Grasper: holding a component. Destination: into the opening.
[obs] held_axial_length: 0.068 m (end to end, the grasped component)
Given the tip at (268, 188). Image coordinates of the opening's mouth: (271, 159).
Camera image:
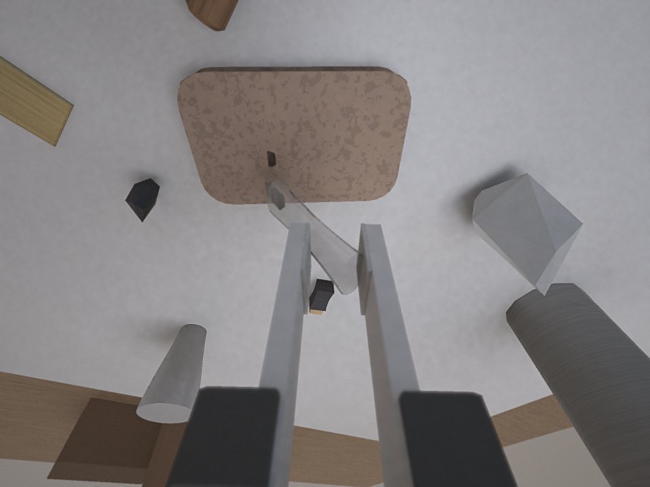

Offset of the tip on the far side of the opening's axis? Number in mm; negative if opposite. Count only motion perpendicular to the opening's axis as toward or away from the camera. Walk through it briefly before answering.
Tip at (268, 188), opening at (271, 159)
Gap along the axis ≈ 12.5 mm
Pushed straight in, it lands at (270, 176)
Its miss has a component of 16.9 px away from the camera
Scale that way ≈ 1.77 px/mm
Offset = 16.9 / 1.77 = 9.5 mm
Final answer: 9.5
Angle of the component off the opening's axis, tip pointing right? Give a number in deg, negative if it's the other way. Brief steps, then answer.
Tip at (268, 188)
50 mm back along its center line: (324, 246)
If it were straight, that would be at (255, 257)
The difference has a component of 66.0 px right
At about 2.66 px/mm, that's 66.0 / 2.66 = 24.8 mm
Its tail end leans asin(24.8 / 50) = 30° that way, so its tip points left
Final answer: -30
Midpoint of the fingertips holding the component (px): (334, 246)
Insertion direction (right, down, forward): [-0.06, -0.65, 0.76]
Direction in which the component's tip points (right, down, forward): [-0.56, -0.57, 0.60]
